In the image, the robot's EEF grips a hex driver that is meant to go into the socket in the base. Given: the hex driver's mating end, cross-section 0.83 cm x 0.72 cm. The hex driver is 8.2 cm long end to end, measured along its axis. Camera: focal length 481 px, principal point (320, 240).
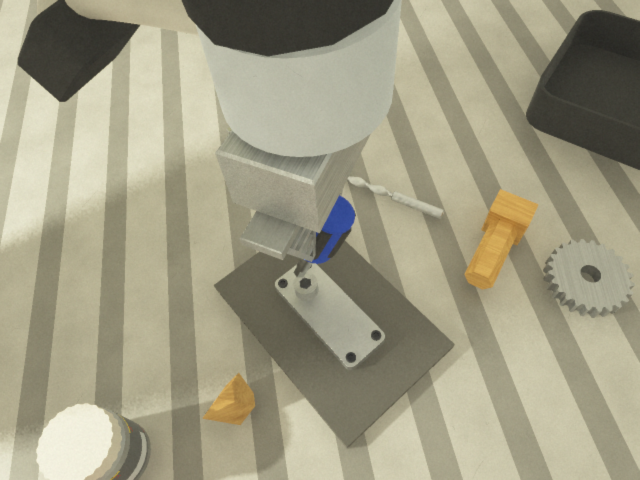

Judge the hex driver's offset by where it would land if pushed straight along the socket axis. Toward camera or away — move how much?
2.3 mm toward the camera.

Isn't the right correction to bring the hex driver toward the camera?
Yes

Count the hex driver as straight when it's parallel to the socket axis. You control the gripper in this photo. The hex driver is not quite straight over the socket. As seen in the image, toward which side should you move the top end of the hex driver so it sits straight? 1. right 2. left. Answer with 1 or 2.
2

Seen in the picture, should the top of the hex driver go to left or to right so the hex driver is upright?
left

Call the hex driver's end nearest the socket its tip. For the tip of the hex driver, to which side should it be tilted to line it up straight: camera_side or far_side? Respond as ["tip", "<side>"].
["tip", "camera_side"]

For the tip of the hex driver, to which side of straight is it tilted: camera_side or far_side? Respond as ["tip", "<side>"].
["tip", "far_side"]

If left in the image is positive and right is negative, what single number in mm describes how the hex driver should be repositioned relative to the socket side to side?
-2.6 mm

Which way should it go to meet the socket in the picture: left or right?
Right

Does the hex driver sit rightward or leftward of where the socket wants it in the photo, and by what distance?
Leftward, 2.6 mm
